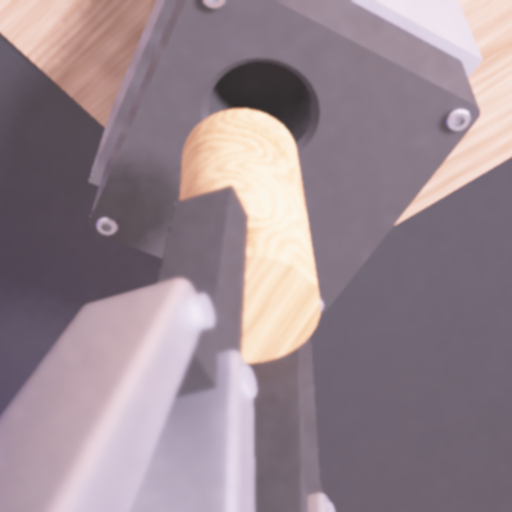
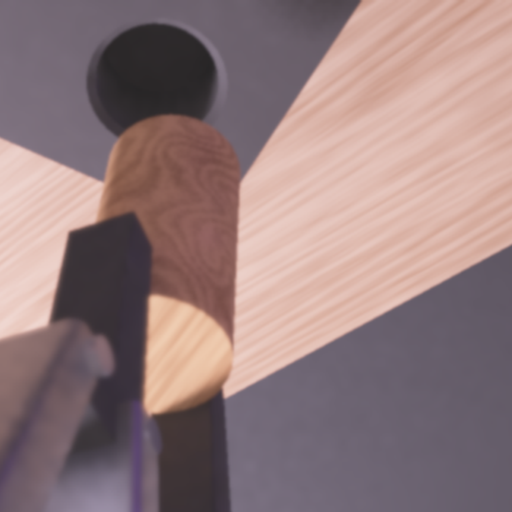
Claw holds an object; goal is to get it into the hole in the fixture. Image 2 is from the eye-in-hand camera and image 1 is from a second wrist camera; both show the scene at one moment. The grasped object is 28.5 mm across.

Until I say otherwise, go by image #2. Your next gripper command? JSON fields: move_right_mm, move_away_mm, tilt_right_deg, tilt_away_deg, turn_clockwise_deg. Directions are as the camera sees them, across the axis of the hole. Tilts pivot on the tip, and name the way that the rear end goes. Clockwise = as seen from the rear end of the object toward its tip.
{"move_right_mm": -4.7, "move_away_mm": -4.2, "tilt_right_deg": 4, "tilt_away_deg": -2, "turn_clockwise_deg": 0}
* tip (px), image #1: [240, 161]
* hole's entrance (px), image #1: [260, 114]
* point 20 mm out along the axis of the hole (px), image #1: [259, 153]
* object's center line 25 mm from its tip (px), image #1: [243, 221]
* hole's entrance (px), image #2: [156, 87]
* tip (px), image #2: [174, 174]
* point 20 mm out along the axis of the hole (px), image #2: [154, 130]
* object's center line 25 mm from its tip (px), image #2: [164, 247]
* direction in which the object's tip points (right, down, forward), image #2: [0.07, -0.71, 0.70]
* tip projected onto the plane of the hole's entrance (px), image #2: [175, 104]
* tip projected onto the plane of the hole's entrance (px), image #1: [244, 99]
